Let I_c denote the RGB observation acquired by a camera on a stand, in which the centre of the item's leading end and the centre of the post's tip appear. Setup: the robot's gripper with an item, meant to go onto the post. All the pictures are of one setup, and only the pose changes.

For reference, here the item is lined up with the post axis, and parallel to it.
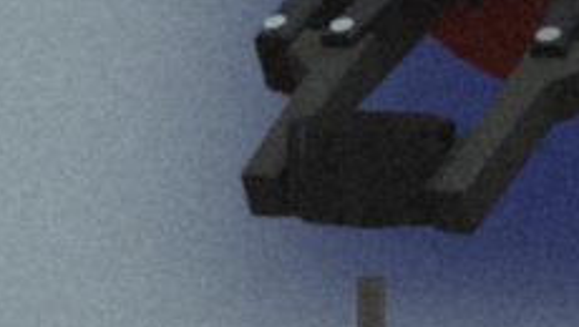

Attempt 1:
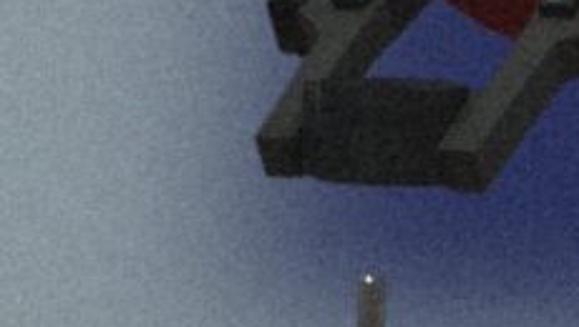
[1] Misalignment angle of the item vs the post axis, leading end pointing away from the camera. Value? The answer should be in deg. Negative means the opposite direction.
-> -2
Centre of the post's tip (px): [371, 276]
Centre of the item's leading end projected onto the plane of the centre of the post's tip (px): [383, 267]

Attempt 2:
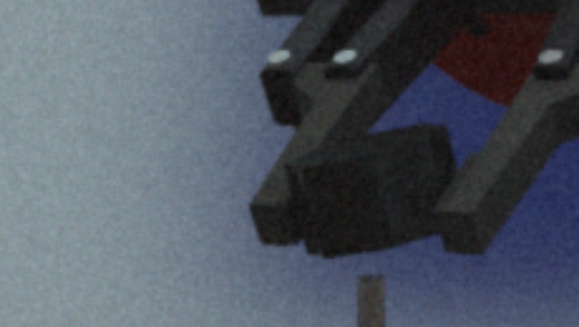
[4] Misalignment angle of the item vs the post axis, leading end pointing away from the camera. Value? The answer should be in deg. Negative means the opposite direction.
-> 0
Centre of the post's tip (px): [371, 276]
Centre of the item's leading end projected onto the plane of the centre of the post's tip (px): [387, 270]

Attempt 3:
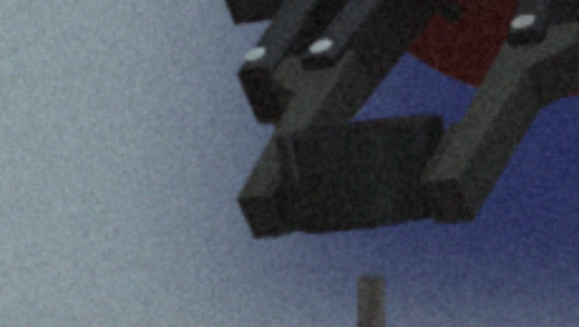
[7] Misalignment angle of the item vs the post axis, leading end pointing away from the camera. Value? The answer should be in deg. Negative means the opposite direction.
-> -3
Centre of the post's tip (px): [371, 276]
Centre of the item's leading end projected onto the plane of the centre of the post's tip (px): [371, 276]

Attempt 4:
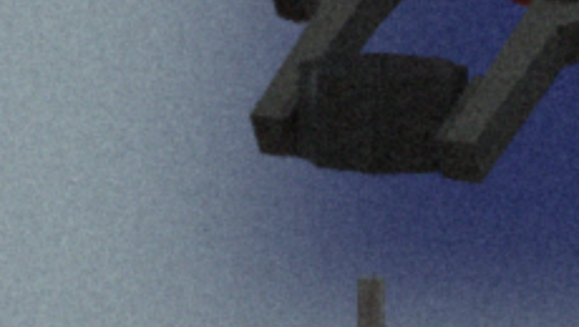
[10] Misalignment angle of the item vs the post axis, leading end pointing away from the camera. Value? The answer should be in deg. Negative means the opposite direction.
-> 3
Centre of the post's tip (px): [371, 276]
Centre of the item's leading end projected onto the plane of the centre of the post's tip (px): [379, 272]

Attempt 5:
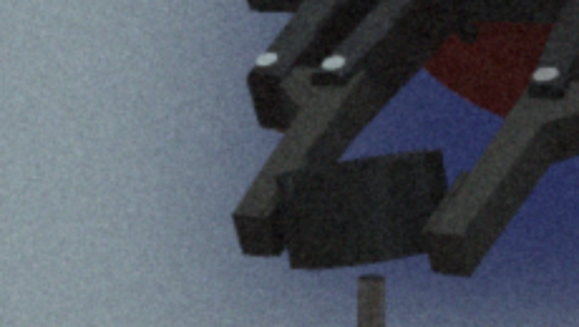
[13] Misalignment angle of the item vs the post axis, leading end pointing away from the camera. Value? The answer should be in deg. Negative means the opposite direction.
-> -5
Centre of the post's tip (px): [371, 276]
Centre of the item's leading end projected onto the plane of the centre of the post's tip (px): [373, 278]

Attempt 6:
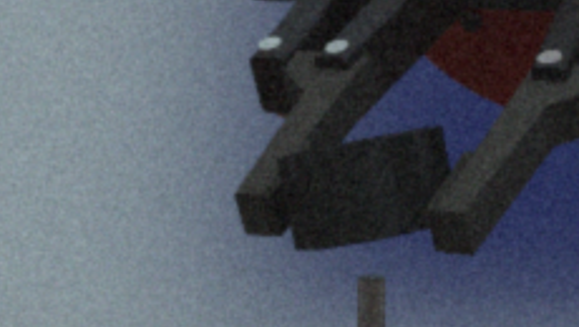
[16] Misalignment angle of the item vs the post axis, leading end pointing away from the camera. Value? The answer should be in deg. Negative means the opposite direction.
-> -6
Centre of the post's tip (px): [371, 276]
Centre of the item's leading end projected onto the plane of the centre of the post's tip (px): [377, 276]

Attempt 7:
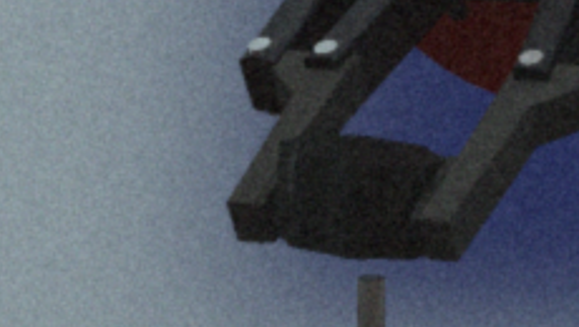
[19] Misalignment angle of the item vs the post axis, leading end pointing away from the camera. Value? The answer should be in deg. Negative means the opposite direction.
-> 2
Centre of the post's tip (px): [371, 276]
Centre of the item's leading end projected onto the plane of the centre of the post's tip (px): [352, 270]
